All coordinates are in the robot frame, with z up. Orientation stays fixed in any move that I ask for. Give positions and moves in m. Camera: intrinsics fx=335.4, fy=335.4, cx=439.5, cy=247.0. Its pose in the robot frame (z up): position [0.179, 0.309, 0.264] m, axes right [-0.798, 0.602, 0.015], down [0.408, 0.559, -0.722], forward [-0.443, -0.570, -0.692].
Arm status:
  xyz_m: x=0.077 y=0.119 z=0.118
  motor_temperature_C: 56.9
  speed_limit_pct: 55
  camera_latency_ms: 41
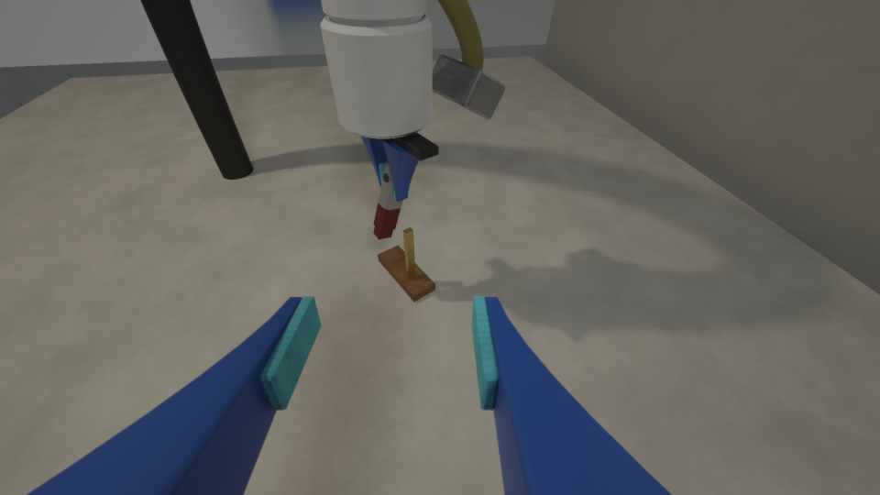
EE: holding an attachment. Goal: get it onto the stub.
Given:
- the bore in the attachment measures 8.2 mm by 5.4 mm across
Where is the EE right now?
x=0.077 y=0.119 z=0.118

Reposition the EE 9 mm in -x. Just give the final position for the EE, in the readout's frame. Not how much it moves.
x=0.068 y=0.119 z=0.118
